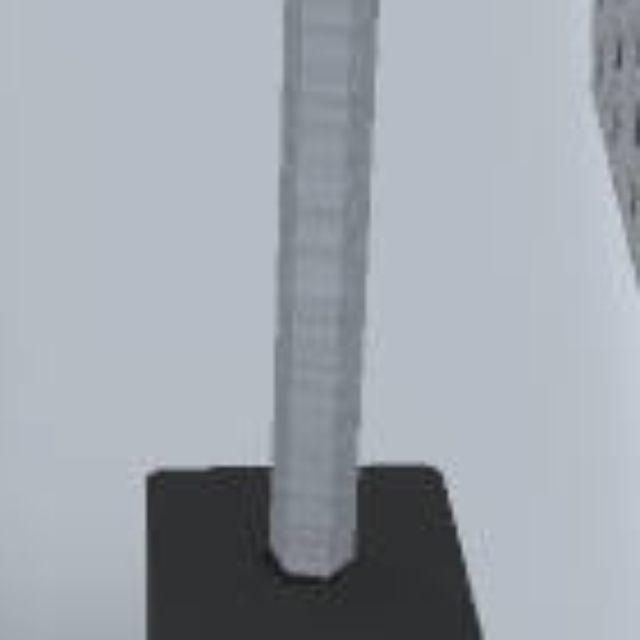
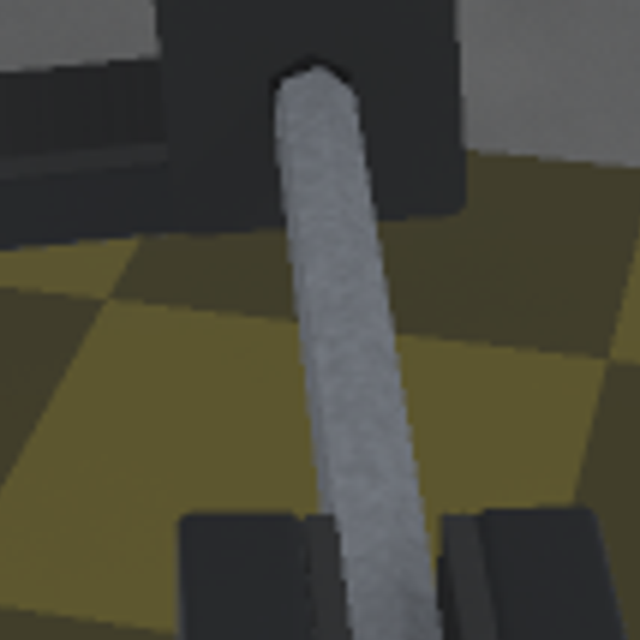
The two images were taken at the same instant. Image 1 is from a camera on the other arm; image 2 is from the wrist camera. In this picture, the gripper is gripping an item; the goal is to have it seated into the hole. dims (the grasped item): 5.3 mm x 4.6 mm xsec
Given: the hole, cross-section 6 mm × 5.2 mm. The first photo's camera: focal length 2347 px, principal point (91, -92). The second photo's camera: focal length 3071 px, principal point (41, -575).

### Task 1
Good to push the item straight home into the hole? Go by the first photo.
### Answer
Not yet. Turn the item 13° counterclockwise, as seen from its tail end. Then push it straight in.
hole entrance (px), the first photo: (306, 557)
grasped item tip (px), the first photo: (311, 555)
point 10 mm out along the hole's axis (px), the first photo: (311, 423)
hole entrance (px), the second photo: (312, 95)
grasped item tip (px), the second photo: (313, 100)
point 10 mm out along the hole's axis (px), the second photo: (325, 187)
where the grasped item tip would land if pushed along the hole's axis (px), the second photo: (313, 99)
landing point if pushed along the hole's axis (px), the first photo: (311, 557)
